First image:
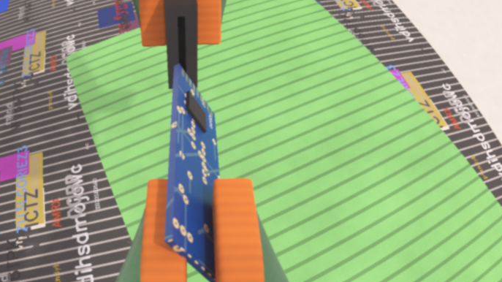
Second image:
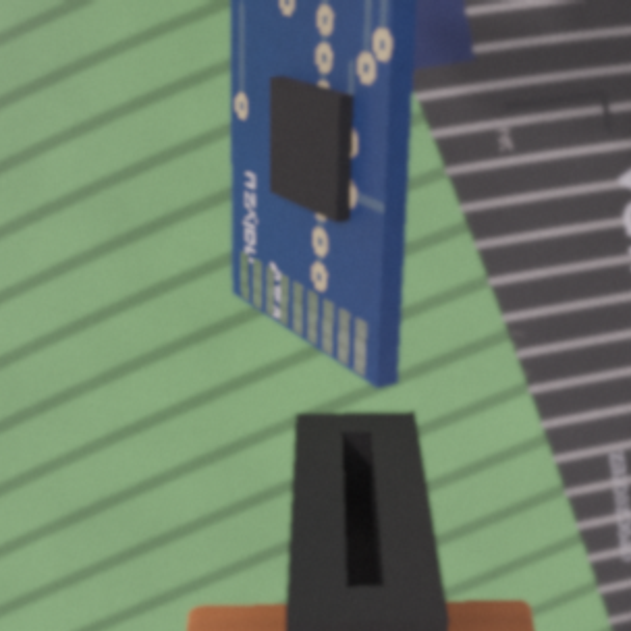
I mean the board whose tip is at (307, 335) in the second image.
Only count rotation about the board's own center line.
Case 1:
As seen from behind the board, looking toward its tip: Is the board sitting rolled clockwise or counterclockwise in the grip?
Counterclockwise
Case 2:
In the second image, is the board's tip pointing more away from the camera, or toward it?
Away
